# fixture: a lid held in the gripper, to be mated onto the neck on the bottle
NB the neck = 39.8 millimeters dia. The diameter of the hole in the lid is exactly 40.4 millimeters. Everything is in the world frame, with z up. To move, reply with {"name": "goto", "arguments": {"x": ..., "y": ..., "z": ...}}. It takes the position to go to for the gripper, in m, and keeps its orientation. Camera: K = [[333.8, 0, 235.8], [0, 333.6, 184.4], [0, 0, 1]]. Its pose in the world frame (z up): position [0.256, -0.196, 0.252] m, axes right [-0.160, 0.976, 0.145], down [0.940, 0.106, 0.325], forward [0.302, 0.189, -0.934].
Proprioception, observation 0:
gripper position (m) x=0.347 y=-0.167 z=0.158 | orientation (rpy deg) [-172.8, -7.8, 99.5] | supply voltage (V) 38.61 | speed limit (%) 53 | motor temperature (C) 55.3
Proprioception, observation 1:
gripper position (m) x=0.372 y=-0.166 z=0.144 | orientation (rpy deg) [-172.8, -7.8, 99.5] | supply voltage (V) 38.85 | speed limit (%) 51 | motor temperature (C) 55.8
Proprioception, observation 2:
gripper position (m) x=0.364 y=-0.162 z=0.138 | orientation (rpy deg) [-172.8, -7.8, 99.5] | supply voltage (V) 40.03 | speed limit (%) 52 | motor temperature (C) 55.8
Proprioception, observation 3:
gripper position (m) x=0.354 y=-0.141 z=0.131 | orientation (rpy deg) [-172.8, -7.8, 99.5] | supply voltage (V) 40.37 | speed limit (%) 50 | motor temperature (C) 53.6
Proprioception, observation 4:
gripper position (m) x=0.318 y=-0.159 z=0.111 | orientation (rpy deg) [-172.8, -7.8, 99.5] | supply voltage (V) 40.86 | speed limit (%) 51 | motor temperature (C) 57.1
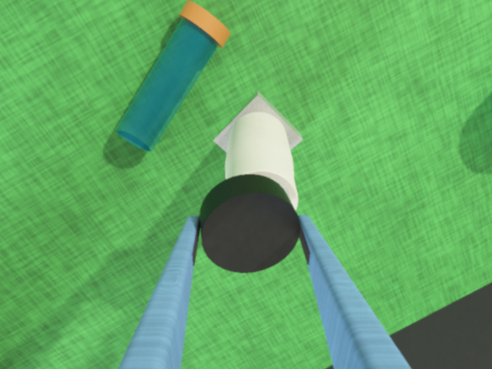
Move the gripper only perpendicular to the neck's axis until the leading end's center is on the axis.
{"name": "goto", "arguments": {"x": 0.322, "y": -0.150, "z": 0.111}}
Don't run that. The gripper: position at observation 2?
x=0.364 y=-0.162 z=0.138
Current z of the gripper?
0.111
